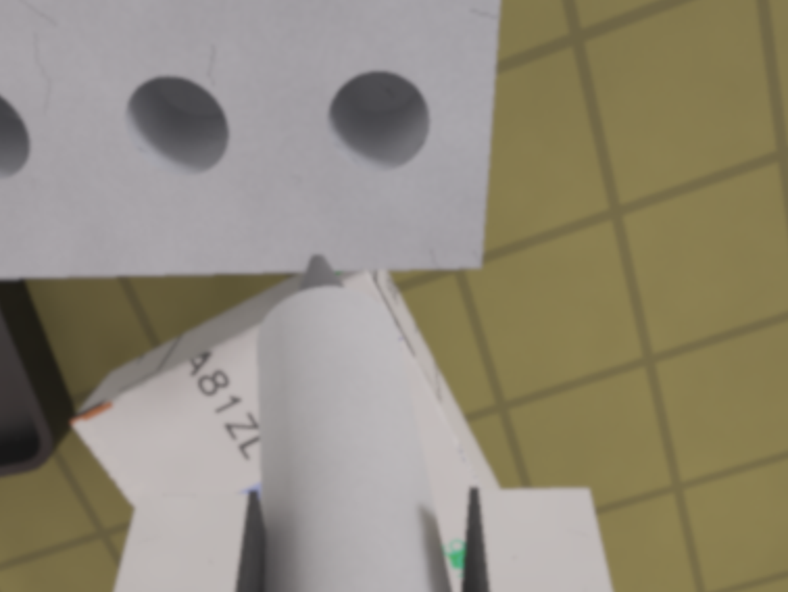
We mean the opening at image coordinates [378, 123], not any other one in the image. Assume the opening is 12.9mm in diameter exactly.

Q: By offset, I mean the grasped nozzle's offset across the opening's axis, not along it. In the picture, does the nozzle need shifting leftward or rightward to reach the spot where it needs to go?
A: It needs shifting rightward.

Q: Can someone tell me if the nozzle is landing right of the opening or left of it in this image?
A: It's landing left of it.

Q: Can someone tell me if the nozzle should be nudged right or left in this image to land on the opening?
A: It should be nudged right.

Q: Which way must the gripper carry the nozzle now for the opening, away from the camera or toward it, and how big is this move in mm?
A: Toward the camera, 17.0 mm.

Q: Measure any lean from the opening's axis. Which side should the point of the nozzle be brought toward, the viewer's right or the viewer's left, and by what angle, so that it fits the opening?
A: The viewer's right, 6°

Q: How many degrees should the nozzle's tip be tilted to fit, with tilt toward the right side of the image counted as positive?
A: 6°
